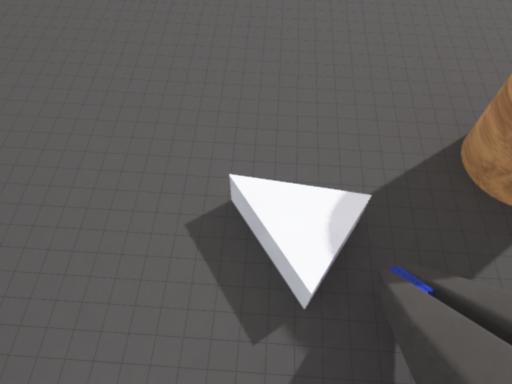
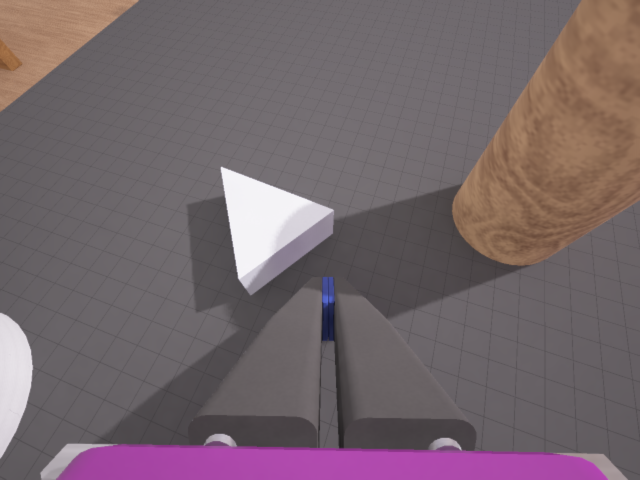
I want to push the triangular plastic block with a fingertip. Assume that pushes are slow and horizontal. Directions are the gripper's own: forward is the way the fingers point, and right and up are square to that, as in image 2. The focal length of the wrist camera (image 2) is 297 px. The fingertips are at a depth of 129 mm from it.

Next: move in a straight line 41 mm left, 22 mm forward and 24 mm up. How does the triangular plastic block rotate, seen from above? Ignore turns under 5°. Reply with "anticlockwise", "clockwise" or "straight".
clockwise
